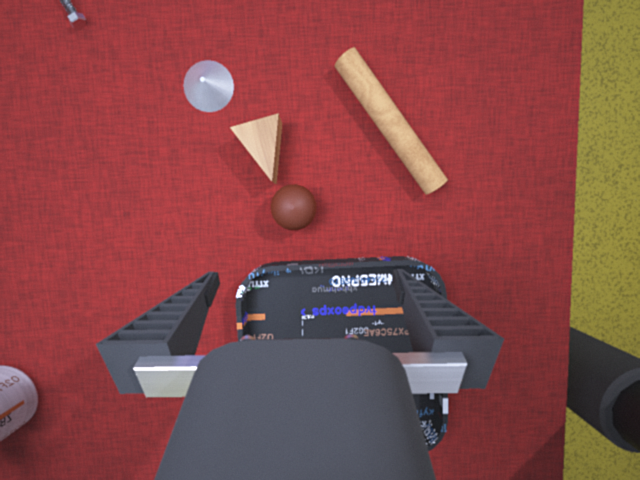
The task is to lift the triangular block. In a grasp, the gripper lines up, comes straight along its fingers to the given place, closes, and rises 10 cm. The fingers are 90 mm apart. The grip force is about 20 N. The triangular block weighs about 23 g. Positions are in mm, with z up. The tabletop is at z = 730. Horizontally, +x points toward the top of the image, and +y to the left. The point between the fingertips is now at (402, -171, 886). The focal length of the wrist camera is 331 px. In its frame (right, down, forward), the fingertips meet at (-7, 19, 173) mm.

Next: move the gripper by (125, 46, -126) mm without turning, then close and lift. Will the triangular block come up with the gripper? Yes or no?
No

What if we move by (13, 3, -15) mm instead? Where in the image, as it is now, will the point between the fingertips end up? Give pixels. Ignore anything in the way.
(301, 248)

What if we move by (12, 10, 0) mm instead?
(286, 254)

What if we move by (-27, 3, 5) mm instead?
(299, 329)

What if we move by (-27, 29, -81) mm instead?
(272, 289)

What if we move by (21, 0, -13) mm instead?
(306, 234)

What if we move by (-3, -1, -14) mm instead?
(308, 276)

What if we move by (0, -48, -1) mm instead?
(397, 276)
